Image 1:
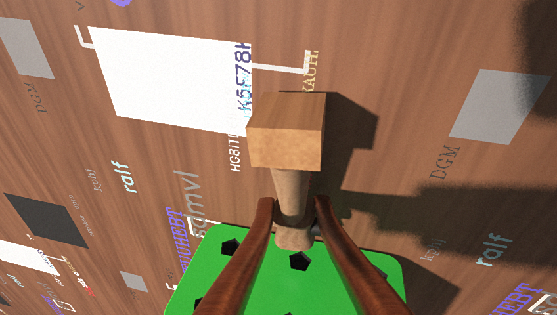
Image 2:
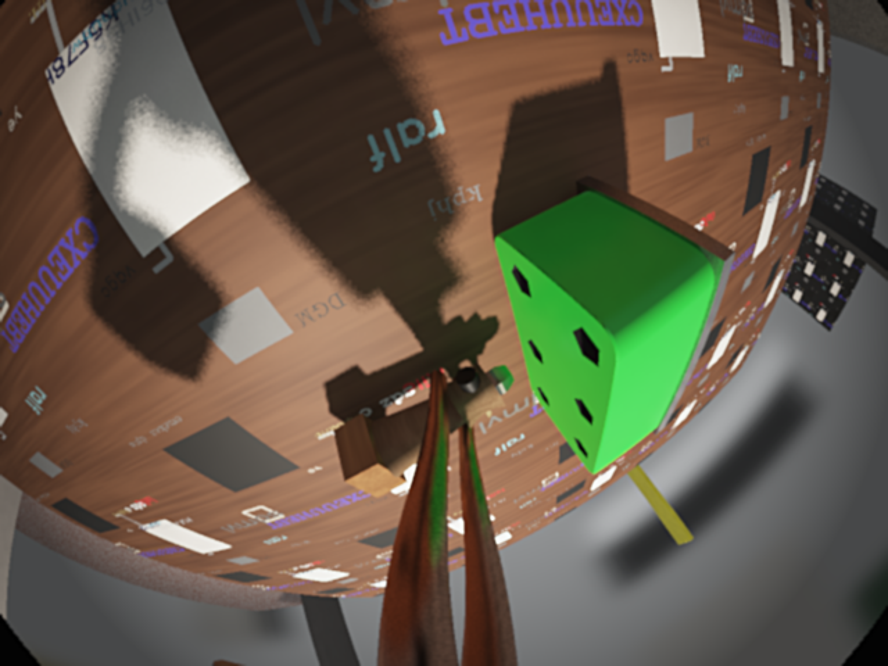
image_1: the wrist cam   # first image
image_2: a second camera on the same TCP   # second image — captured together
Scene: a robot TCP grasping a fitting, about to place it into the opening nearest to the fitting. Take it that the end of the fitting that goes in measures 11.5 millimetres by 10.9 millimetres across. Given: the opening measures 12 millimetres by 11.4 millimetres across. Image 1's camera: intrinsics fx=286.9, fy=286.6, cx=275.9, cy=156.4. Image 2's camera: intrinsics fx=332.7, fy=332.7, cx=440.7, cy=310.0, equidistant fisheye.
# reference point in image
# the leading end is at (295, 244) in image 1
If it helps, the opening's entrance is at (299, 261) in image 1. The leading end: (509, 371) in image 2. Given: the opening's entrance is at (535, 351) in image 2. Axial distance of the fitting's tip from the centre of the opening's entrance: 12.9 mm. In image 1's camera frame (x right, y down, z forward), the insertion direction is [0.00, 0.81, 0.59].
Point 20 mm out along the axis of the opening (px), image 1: (301, 235)
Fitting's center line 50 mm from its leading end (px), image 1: (291, 164)
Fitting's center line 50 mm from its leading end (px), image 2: (402, 438)
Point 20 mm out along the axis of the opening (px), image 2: (491, 376)
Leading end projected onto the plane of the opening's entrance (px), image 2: (536, 355)
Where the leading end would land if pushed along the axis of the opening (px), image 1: (294, 260)
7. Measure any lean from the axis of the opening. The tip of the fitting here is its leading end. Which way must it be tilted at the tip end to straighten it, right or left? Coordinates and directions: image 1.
left
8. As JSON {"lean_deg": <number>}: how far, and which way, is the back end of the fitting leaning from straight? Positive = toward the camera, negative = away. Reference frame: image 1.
{"lean_deg": 2}
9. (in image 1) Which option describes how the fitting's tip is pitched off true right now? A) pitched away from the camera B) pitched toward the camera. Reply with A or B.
A
